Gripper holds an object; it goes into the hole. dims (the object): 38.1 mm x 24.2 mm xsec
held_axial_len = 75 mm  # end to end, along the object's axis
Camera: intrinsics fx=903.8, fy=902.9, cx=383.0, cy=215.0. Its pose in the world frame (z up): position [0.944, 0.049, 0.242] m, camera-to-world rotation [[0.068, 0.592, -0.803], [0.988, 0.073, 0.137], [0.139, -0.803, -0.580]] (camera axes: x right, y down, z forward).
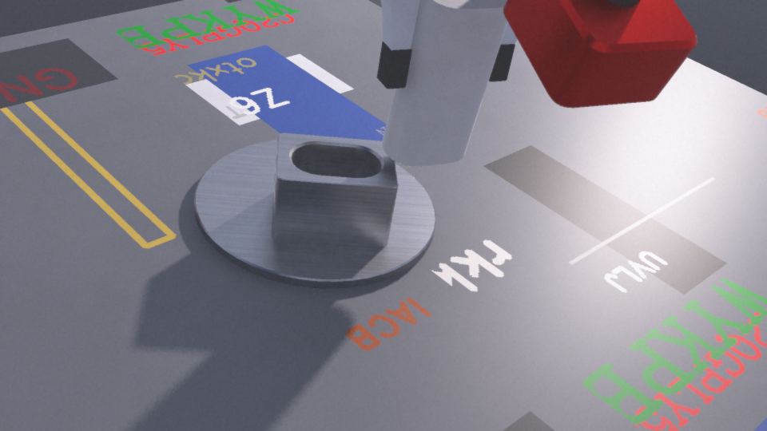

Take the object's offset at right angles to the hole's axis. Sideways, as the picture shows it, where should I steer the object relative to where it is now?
Further left

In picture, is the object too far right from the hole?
Yes

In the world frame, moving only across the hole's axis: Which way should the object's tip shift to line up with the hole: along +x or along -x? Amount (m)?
+x, 0.007 m

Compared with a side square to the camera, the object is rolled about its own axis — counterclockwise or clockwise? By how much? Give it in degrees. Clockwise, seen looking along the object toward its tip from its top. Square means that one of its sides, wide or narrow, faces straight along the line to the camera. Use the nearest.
counterclockwise, 34°

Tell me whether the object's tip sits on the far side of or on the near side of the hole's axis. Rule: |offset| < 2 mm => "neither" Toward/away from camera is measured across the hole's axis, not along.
far side

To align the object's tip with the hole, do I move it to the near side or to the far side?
near side

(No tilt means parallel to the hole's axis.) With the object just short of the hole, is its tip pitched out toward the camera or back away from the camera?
Back away from the camera

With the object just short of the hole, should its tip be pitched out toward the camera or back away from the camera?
Out toward the camera

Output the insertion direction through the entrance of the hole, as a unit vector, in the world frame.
[0.00, 0.00, -1.00]

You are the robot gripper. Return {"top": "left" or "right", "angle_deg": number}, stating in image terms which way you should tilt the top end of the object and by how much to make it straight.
{"top": "left", "angle_deg": 4}

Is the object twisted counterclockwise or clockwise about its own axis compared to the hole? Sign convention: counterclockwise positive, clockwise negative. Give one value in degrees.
+20

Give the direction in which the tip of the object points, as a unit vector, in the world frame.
[-0.10, -0.05, -0.99]

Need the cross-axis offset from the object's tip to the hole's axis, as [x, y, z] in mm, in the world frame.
[6.8, -37.2, 0.0]

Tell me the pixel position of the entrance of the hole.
(336, 159)

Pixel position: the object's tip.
(423, 149)

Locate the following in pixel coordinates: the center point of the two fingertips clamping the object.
(443, 79)

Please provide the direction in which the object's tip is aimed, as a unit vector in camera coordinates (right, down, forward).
[-0.20, 0.73, 0.65]

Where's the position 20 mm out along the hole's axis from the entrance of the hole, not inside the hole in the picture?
(342, 118)

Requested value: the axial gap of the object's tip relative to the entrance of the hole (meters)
0.004 m

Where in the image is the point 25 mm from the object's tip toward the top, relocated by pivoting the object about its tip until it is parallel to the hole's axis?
(433, 98)

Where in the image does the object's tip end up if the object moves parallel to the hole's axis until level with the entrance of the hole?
(421, 157)
